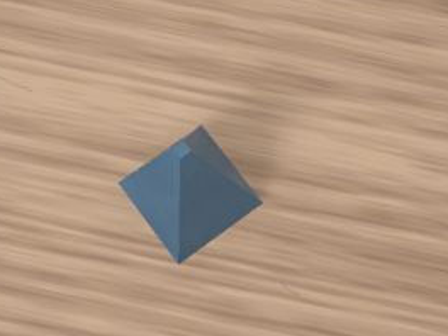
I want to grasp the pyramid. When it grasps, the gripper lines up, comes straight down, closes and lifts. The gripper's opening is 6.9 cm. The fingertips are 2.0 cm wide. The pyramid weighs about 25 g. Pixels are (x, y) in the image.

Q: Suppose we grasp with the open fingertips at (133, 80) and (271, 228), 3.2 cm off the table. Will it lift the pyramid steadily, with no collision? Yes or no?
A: Yes
